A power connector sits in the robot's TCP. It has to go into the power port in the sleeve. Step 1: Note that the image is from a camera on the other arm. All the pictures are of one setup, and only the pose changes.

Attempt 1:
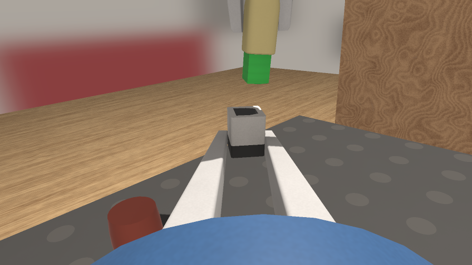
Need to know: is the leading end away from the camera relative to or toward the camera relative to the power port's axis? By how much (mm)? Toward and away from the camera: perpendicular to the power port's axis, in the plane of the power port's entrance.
away, 3 mm

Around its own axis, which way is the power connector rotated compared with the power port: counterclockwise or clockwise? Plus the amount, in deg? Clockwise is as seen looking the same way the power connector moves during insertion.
counterclockwise, 3 deg

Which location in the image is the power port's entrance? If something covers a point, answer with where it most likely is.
(245, 111)

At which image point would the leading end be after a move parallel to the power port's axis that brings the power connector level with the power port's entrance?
(254, 109)

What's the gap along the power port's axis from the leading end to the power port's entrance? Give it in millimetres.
17 mm

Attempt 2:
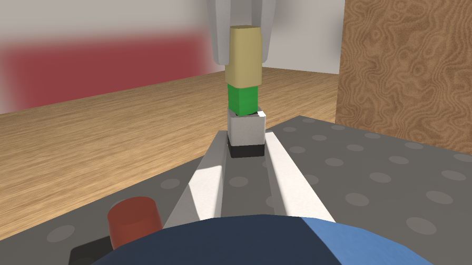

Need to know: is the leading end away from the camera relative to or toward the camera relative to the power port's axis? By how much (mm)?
toward, 2 mm

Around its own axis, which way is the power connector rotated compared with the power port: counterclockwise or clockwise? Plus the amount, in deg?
counterclockwise, 19 deg

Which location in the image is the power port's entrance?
(245, 111)

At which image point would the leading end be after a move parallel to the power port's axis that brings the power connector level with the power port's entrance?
(243, 112)

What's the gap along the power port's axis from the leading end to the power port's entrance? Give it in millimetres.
1 mm

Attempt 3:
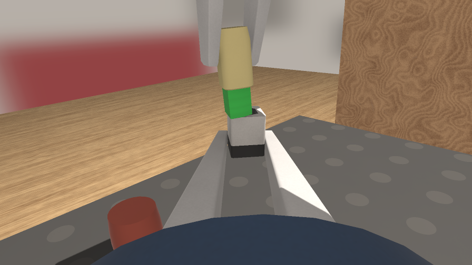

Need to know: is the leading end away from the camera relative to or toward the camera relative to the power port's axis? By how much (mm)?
toward, 7 mm

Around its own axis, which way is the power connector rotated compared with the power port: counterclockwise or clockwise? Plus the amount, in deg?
counterclockwise, 7 deg

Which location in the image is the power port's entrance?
(245, 111)

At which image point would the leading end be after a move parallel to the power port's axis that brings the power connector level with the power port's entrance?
(238, 114)

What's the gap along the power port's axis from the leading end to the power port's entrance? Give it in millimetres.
1 mm

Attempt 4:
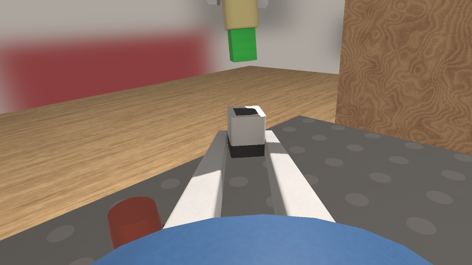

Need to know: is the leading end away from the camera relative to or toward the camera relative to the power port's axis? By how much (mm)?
toward, 2 mm

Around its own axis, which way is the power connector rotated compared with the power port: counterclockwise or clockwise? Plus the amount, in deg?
counterclockwise, 1 deg

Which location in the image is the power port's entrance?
(245, 111)

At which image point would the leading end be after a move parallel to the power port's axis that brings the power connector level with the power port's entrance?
(243, 112)

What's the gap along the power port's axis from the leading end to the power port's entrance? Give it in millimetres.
28 mm

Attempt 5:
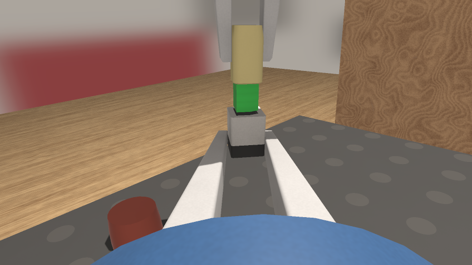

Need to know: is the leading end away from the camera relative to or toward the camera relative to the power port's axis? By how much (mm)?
0 mm

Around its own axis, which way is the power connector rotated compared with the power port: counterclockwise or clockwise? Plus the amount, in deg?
0 deg

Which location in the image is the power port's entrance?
(245, 111)

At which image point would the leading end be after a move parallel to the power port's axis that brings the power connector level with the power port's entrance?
(245, 111)

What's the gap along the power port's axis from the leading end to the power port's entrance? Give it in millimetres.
2 mm

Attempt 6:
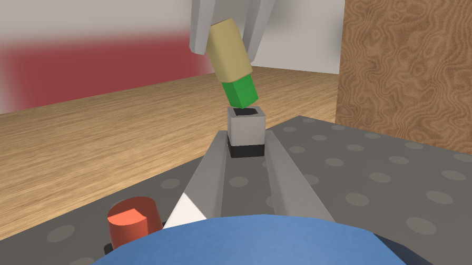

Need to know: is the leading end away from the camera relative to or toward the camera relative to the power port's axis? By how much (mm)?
0 mm

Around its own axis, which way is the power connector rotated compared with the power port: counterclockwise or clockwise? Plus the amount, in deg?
counterclockwise, 23 deg

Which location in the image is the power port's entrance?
(245, 111)

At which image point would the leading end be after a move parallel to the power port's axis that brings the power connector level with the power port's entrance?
(245, 111)

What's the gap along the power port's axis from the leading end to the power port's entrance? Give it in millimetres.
5 mm

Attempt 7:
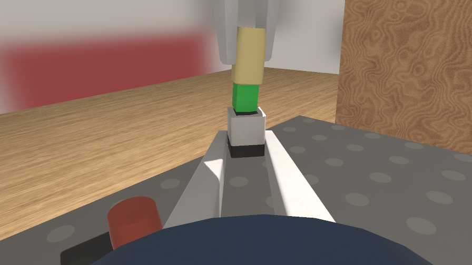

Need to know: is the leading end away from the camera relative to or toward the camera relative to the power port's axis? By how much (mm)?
away, 4 mm

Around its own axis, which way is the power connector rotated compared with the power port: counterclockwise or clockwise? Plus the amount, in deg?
counterclockwise, 2 deg

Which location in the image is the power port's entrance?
(245, 111)

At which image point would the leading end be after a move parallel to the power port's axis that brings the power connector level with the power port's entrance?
(244, 109)

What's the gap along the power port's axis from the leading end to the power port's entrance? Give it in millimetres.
1 mm
